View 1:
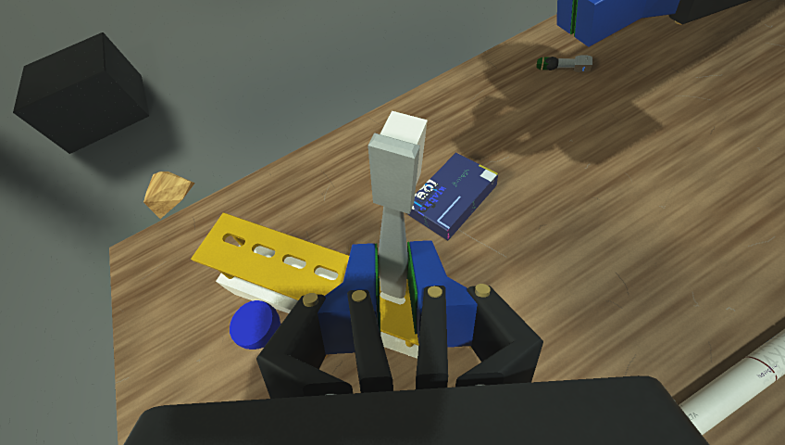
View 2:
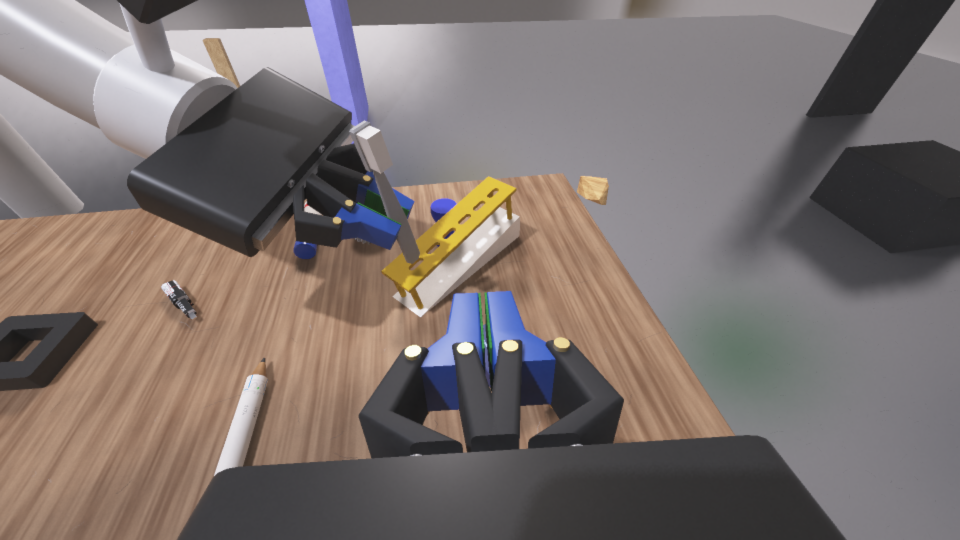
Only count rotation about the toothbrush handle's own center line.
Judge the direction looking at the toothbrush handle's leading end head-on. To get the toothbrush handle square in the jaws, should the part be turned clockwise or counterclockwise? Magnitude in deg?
23° clockwise
